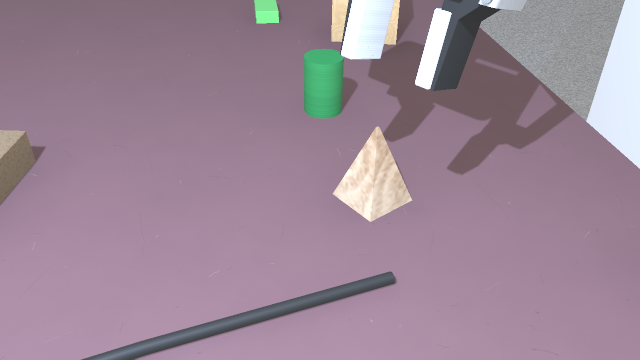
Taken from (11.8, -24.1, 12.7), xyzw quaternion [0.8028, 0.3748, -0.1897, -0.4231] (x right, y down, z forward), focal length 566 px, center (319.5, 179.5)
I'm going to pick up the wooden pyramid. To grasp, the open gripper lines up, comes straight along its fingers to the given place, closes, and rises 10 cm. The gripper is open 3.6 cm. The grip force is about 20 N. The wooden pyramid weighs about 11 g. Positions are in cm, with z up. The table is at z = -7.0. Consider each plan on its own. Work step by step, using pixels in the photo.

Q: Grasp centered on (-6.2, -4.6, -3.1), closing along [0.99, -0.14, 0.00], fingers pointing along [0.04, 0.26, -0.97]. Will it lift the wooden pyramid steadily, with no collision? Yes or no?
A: Open fingertips: (355, 129) and (395, 159)
Their height above the table: 3.9 cm
Way in: clear.
The fingers overlap it by 0.7 cm from their tips.
Width at the pads: 0.6 cm
Once gripped, the pads press on it about 20° from head-on.
Weight: about 11 g
Center of mass: (373, 180)
The pads can hold that.
Answer: Yes

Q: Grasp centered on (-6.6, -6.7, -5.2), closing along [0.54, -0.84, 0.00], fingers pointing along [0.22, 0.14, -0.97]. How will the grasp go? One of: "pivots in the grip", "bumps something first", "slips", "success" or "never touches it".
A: Open fingertips: (331, 204) and (348, 168)
Their height above the table: 1.8 cm
Way in: a finger hits the wooden pyramid at (363, 147).
Answer: bumps something first
